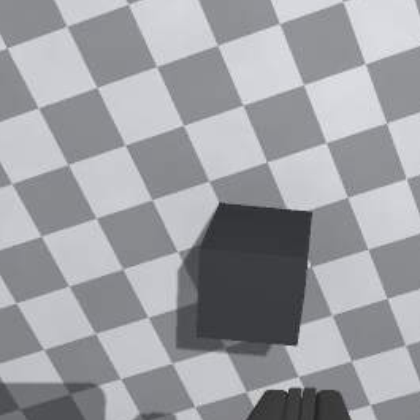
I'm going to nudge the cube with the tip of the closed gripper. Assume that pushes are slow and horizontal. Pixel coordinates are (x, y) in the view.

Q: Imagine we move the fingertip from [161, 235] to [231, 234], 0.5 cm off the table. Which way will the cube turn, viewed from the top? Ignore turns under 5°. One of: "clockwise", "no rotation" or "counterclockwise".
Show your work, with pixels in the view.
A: In the view, it goes mostly right.
The center of mass is at [256, 271]. Projected to the push's height, it's at [261, 255].
The push's line passes above the center of mass.
Pushing right, above the center of mass, turns it clockwise.
Answer: clockwise
